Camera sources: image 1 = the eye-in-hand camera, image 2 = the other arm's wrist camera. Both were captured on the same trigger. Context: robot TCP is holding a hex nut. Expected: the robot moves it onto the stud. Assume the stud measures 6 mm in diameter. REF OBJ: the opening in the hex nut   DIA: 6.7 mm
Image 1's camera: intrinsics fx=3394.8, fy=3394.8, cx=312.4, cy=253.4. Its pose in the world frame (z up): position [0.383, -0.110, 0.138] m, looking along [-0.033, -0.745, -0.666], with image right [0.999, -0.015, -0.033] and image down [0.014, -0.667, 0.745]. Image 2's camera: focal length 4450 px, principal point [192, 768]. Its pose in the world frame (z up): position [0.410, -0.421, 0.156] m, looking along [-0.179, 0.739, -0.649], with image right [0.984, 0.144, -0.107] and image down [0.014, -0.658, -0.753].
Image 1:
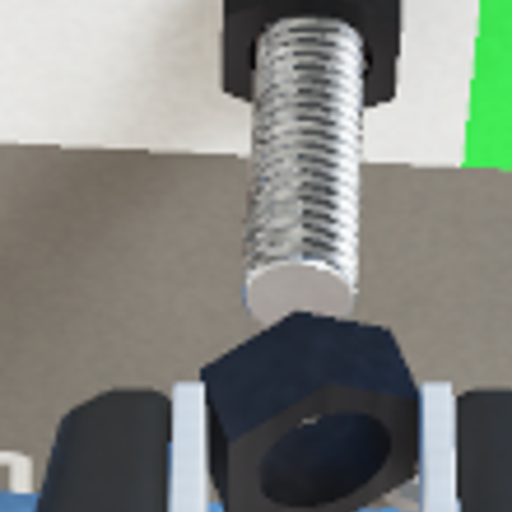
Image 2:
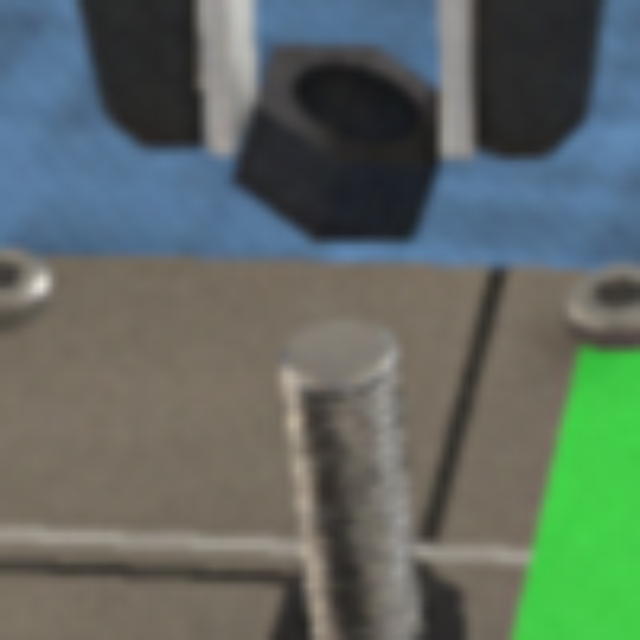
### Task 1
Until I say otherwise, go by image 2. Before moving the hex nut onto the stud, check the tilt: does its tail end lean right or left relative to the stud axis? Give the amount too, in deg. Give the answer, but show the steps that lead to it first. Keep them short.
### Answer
Leading end at [331, 185]
10 mm back along its center line: [383, 20]
If it were straight, that would be at [313, 12]
The difference has a component of 69.4 px right
At about 20.7 px/mm, that's 69.4 / 20.7 = 3.4 mm
Its tail end leans asin(3.4 / 10) = 20° that way, so its leading end points left
=> right, 20°
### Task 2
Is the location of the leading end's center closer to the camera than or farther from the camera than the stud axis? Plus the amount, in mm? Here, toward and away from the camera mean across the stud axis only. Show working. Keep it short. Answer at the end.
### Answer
Image 2: leading end at [331, 185], stud at [337, 352]
Image 1: leading end at [292, 383], stud at [298, 299]
Let g be the gap along the axis, d the offset away from image 2's camera, and s the offset to the right in image 2
s ≈ 0.6 mm
In image 2 it looks 8.2 mm out along the axis: 0.81 g + 0.58 d = 8.2
In image 1 it looks 4.1 mm out along the axis: 0.75 g - 0.64 d - 0.15 s = 4.1
Solving: g = 8.1 mm, d = 2.9 mm
=> farther, 2.9 mm
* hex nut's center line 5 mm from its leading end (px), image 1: [323, 458]
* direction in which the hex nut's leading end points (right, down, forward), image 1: [-0.31, -0.70, 0.65]
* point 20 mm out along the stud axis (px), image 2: [301, 10]
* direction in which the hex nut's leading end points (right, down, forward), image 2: [-0.23, 0.71, 0.66]
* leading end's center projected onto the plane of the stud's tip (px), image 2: [344, 317]
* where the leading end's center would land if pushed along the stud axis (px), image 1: [298, 259]
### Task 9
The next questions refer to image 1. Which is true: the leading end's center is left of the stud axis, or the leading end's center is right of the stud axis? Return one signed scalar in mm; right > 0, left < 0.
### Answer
-0.1
